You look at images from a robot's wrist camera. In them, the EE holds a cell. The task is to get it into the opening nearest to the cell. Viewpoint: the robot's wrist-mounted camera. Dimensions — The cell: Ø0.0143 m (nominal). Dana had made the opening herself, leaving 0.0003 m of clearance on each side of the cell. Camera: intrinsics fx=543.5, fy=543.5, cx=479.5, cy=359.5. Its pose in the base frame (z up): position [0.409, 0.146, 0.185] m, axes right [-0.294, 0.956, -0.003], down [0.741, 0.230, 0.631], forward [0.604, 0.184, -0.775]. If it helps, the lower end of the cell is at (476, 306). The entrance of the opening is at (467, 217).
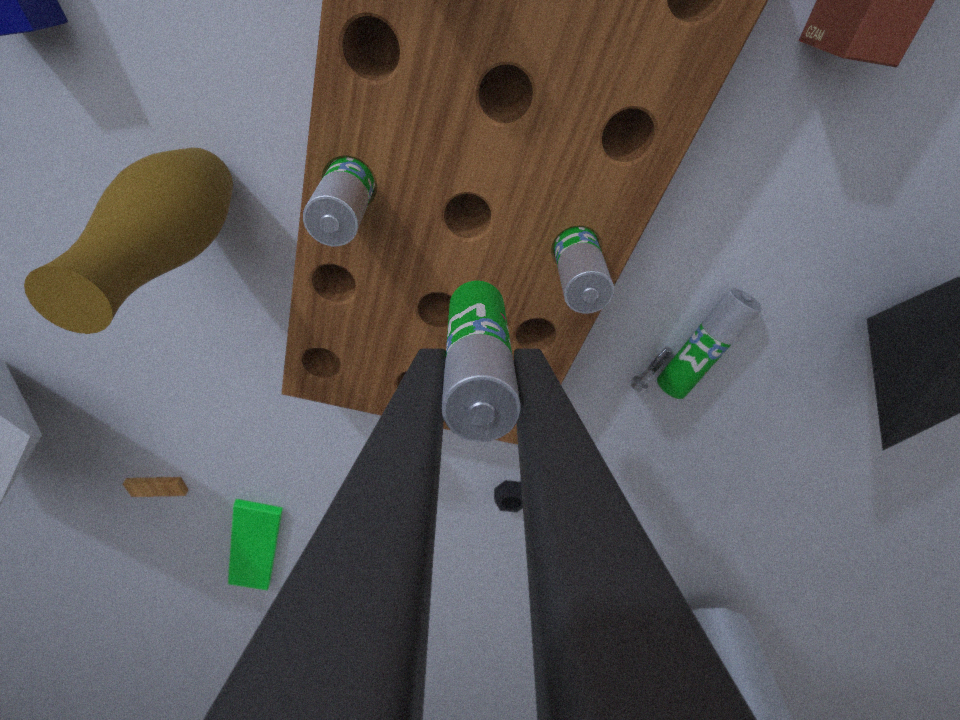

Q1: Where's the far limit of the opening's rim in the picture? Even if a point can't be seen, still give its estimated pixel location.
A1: (467, 239)
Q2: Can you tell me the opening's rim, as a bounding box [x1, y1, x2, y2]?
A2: [444, 194, 491, 239]
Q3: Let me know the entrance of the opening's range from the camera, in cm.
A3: 17.6 cm
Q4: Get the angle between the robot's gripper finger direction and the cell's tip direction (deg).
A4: 9.6
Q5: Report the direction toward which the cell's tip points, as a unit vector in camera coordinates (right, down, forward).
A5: [-0.02, -0.47, 0.88]
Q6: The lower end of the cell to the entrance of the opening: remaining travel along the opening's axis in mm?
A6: 40.8 mm
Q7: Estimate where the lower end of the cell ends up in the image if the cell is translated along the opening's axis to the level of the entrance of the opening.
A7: (477, 235)
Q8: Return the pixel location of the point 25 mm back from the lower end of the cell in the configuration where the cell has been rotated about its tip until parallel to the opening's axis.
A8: (476, 367)
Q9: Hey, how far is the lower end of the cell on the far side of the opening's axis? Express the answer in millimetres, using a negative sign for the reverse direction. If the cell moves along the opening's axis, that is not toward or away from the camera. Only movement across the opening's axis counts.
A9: 5.9
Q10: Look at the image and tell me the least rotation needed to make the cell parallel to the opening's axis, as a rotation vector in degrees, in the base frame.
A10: [-2, 11, 0]
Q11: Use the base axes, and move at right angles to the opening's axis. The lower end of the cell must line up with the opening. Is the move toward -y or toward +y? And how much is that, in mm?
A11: 4.8 mm -y
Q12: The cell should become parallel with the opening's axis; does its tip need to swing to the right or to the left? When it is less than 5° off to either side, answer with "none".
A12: none
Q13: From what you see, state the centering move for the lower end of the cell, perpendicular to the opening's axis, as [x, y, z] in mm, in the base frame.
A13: [-4.8, -4.8, 0.0]
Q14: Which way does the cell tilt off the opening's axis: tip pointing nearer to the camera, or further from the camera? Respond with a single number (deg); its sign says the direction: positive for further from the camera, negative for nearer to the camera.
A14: 11.4
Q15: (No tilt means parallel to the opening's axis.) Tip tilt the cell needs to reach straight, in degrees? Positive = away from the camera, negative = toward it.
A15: -11.4°
